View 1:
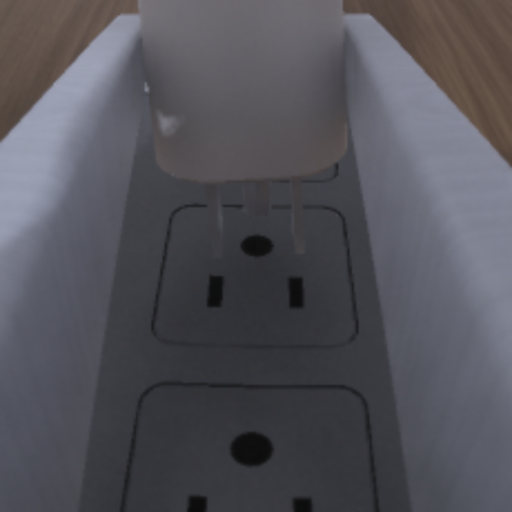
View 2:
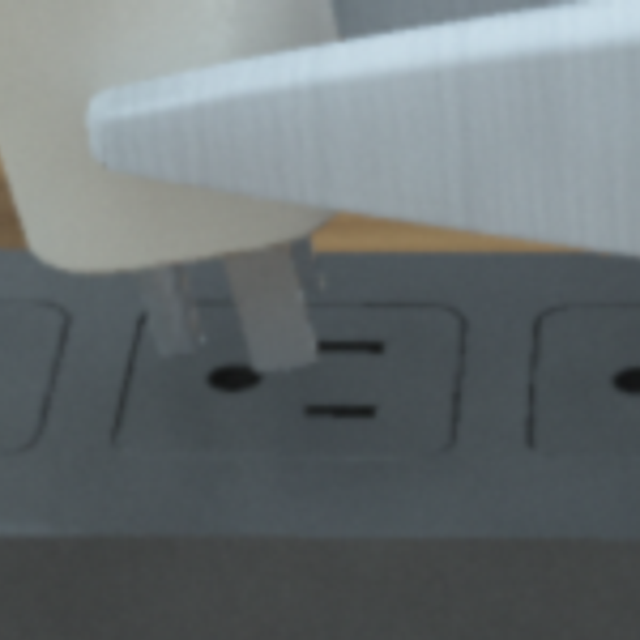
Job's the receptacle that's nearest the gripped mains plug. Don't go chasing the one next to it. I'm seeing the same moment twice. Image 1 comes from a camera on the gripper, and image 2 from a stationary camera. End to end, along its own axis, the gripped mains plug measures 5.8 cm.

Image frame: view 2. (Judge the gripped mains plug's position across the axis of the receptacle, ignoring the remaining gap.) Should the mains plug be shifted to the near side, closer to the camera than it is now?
Yes
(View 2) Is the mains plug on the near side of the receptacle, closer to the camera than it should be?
No
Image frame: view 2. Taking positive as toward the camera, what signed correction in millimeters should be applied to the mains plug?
+0.8 mm
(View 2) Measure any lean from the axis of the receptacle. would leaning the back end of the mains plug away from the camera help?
yes
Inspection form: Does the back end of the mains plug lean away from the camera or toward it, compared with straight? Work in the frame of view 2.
The back end leans 3° toward the camera.
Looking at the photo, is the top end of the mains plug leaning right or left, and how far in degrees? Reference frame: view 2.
Left, 10°
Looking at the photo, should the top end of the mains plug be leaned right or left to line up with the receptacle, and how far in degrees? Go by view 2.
Right, 10°
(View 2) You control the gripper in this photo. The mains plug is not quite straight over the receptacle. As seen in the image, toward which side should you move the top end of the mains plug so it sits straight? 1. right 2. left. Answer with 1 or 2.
1
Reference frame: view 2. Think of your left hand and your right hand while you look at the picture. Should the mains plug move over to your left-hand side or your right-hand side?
It should move over to the right-hand side.
